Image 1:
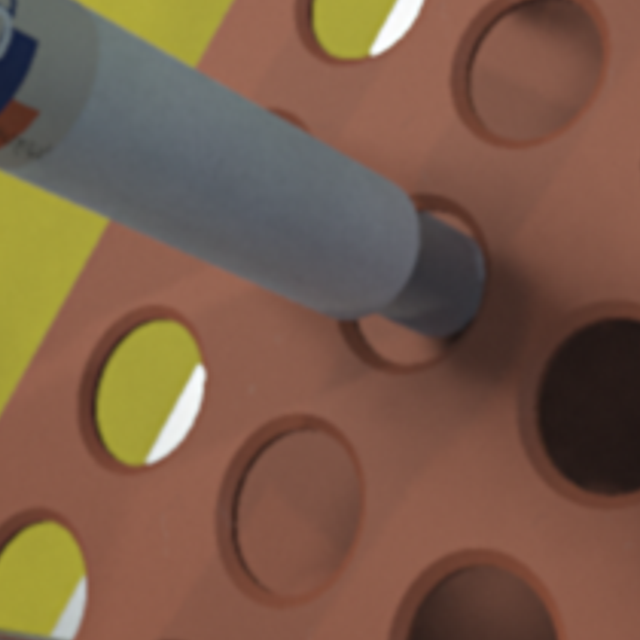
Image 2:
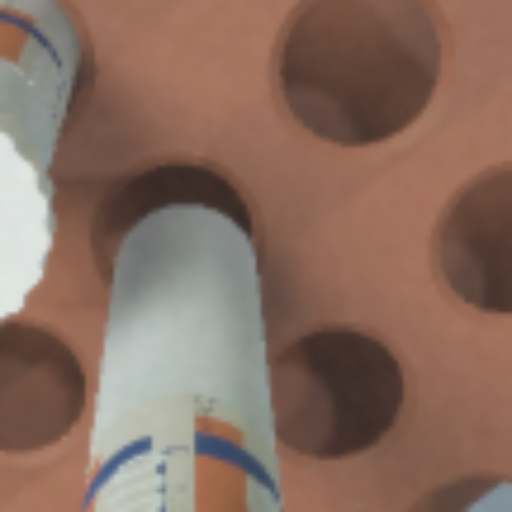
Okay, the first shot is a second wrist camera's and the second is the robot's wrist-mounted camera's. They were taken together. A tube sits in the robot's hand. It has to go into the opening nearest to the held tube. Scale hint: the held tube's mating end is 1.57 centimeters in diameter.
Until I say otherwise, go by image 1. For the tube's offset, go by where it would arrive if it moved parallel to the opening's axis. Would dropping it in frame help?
Yes
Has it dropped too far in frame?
No
